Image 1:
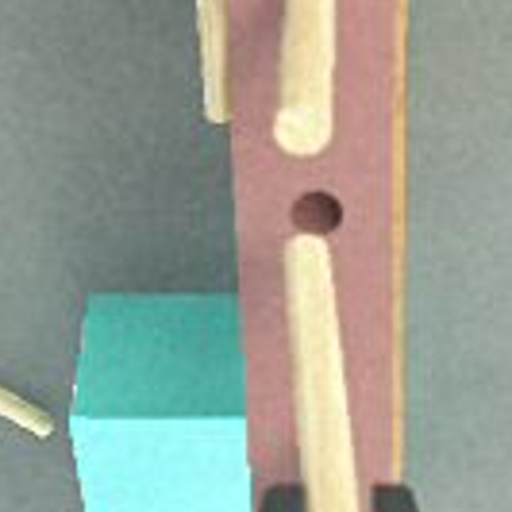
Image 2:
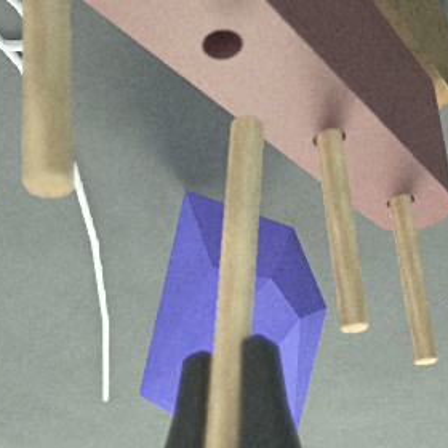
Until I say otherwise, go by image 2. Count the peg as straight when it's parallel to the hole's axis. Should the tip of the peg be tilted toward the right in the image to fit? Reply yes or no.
no
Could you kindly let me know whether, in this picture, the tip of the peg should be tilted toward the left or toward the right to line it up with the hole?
The tip should be tilted toward the left.
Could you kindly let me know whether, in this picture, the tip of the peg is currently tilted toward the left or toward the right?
The tip is tilted toward the right.
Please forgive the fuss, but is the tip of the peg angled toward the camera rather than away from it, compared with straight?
No
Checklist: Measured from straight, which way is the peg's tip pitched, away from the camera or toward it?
The tip is pitched 3° away from the camera.
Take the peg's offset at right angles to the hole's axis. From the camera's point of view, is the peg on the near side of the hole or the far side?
The far side.
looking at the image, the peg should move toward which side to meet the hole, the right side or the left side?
the left side
